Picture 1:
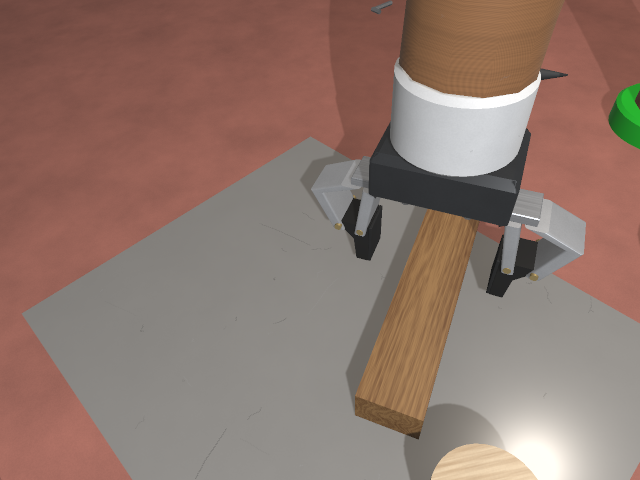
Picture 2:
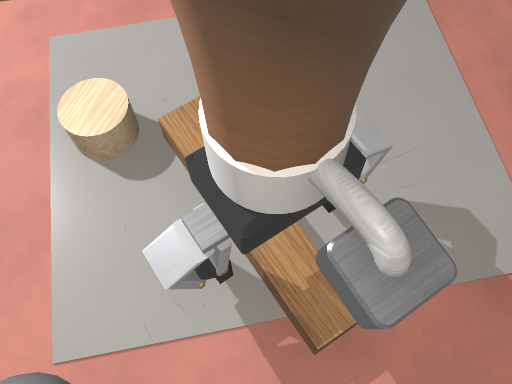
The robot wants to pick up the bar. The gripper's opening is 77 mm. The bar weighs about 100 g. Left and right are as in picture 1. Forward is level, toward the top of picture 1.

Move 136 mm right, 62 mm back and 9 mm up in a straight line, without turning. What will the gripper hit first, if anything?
The bar
